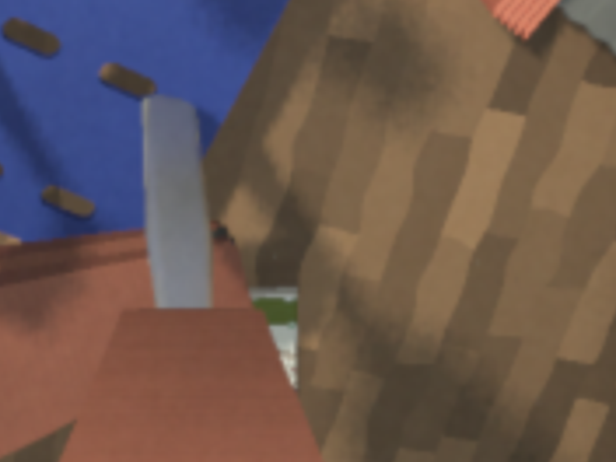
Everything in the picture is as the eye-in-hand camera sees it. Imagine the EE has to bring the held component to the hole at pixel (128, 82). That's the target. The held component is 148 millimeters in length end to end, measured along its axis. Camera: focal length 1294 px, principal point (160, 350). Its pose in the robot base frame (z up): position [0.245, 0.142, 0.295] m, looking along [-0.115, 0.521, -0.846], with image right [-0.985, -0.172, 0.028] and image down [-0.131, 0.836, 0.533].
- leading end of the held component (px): (168, 101)
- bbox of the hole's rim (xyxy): [99, 62, 156, 102]
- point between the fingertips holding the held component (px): (192, 367)
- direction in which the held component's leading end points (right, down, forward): [-0.02, -0.54, 0.84]
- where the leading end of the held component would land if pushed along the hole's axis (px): (166, 84)
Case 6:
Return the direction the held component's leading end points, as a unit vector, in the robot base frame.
[0.00, -0.01, -1.00]
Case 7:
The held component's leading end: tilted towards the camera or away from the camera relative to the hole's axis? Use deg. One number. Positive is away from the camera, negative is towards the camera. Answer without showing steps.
0
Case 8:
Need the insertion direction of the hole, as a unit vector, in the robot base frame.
[0.00, 0.00, -1.00]
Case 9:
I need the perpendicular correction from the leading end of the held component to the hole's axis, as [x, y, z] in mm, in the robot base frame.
[8.1, 1.0, 0.0]
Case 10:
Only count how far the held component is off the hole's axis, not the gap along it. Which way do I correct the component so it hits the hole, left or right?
left
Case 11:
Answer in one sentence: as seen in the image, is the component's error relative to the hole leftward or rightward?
Its error is rightward.
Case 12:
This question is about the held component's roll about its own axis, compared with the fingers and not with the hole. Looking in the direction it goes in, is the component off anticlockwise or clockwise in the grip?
clockwise
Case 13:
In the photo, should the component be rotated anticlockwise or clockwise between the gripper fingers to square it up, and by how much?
It should be rotated 13° anticlockwise between the fingers.
